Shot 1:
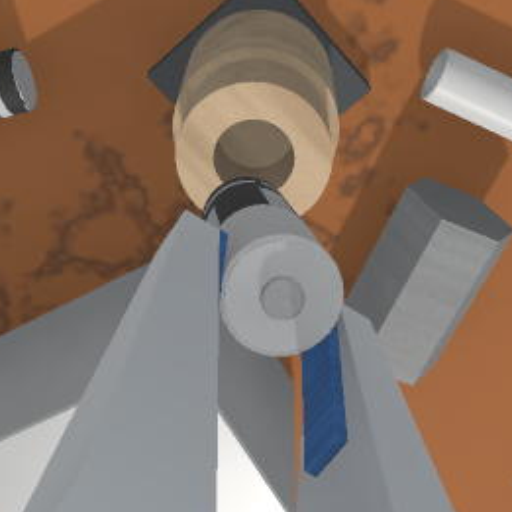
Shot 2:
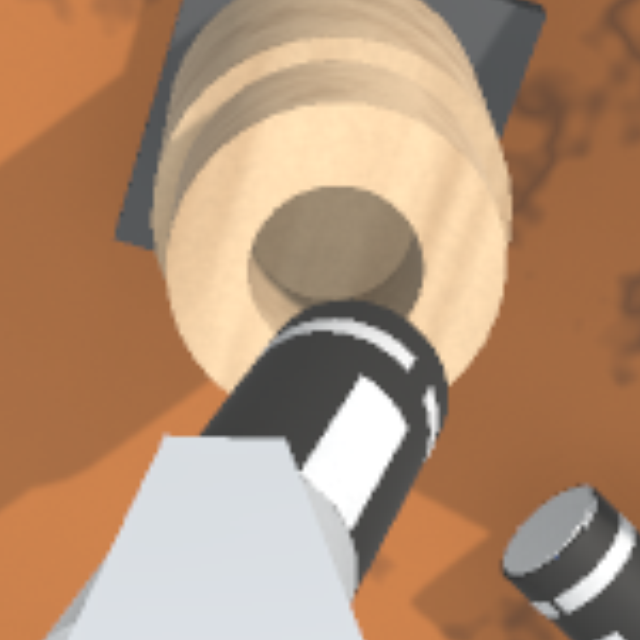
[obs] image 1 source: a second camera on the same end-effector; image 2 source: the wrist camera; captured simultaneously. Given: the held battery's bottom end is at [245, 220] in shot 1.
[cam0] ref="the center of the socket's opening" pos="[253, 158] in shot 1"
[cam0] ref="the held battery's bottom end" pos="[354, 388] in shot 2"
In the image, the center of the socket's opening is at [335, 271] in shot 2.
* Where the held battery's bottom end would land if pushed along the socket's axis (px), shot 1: [250, 160]

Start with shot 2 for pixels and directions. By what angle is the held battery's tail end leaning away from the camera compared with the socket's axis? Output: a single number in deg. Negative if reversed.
0
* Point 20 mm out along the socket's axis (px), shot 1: [251, 201]
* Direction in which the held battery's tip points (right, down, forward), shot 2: [0.30, -0.48, 0.82]

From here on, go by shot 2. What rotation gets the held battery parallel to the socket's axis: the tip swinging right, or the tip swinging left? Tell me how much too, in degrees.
Left, 16°
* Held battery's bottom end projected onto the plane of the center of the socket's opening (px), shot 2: [344, 275]
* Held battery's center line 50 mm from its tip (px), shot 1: [281, 297]
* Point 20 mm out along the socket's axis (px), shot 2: [342, 353]
